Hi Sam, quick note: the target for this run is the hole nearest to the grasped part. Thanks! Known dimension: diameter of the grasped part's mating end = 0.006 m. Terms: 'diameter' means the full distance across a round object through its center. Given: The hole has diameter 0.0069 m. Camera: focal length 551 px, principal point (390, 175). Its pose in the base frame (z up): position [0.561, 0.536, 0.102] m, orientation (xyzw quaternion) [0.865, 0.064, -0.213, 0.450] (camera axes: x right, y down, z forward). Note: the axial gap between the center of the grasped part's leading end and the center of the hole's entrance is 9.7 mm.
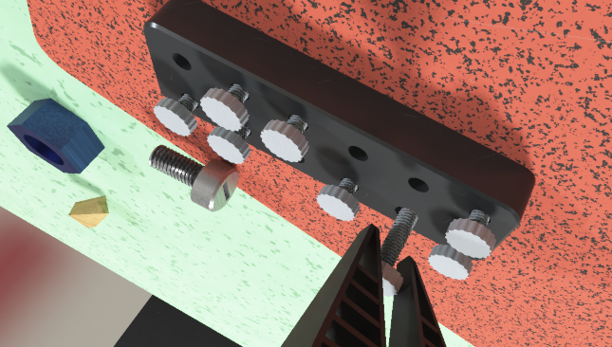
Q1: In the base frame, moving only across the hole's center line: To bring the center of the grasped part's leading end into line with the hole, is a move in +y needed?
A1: yes
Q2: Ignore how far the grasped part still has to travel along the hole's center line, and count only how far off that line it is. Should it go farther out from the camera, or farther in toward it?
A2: Farther in toward the camera, 1.0 mm.
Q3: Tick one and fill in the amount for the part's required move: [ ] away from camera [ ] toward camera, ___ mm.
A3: Toward camera, 1.0 mm
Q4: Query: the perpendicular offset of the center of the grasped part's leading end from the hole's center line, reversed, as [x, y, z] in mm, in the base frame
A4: [-1.3, 1.4, 0.0]
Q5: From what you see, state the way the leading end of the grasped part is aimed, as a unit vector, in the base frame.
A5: [0.00, 0.00, -1.00]
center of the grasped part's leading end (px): (409, 213)
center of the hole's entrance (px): (418, 185)
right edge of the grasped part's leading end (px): (418, 218)
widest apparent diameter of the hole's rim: 23 px
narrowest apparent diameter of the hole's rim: 12 px
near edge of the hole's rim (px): (421, 179)
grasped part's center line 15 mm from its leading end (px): (387, 255)
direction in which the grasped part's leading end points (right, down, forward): [0.43, -0.75, 0.50]
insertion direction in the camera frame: [0.43, -0.75, 0.50]
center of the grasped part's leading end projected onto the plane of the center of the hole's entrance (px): (422, 188)
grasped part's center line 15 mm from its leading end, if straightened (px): (387, 255)
